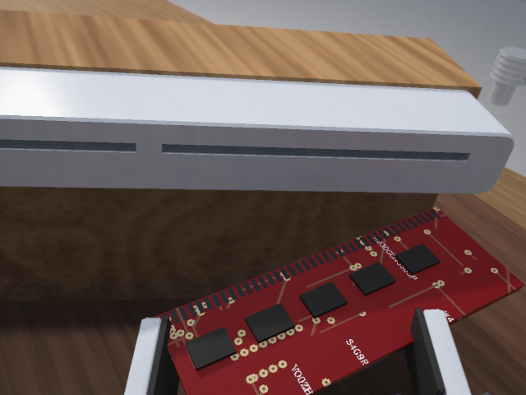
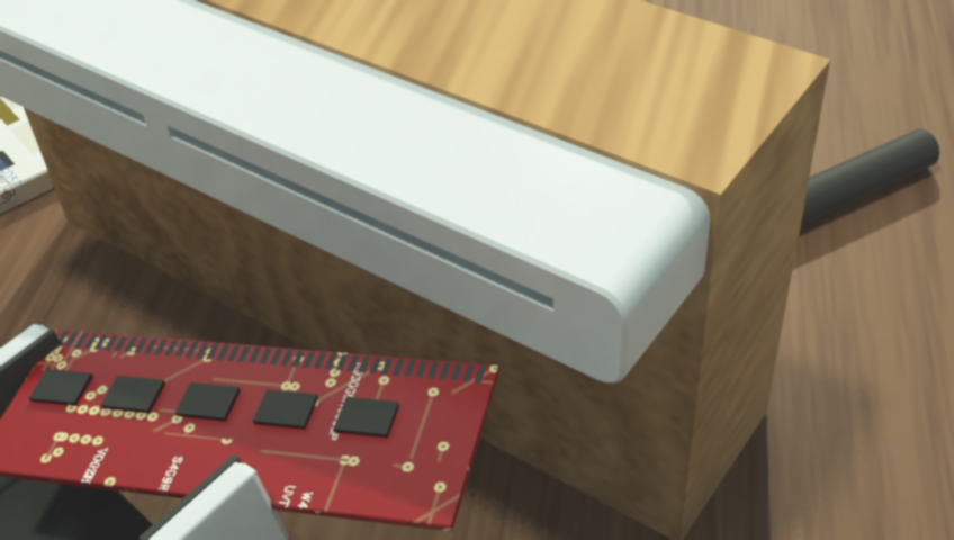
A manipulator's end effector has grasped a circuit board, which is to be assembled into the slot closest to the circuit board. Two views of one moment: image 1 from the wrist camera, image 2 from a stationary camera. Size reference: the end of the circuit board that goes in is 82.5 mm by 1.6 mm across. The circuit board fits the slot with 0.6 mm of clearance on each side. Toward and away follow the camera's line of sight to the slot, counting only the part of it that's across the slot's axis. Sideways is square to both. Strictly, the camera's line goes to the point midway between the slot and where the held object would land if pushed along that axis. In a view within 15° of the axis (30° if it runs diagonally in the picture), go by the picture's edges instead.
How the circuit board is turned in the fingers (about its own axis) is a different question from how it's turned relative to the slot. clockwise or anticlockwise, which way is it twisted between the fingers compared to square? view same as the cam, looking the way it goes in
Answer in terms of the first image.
clockwise
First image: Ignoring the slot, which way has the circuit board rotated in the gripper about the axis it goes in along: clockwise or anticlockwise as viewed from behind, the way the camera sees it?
clockwise
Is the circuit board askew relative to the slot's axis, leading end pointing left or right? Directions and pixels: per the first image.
left
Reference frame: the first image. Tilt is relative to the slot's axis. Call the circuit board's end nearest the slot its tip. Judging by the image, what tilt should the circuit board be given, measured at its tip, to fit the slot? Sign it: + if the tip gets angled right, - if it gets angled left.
18.9°
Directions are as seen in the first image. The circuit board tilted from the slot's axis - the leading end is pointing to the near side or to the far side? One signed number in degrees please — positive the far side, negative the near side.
-9.7
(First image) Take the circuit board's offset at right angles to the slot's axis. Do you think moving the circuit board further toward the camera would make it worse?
No
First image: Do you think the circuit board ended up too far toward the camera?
No
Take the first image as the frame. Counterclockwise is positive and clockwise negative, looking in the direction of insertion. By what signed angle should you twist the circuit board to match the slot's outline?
-5.6°
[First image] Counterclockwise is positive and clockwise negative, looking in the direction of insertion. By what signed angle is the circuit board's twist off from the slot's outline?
+5.6°
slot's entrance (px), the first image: (322, 153)
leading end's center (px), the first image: (312, 256)
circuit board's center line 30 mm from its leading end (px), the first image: (385, 352)
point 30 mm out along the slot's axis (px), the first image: (351, 229)
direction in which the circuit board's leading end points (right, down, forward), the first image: [-0.46, -0.60, 0.66]
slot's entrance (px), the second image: (343, 210)
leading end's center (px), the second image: (267, 349)
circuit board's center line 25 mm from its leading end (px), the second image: (211, 467)
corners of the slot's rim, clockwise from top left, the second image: (170, 126), (548, 296), (549, 309), (173, 138)
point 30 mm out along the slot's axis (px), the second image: (221, 320)
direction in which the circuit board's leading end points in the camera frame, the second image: [0.24, -0.70, 0.67]
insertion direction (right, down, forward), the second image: [0.57, -0.60, 0.56]
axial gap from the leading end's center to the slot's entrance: 20 mm
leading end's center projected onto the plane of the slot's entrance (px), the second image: (341, 278)
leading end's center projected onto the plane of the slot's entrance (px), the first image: (298, 206)
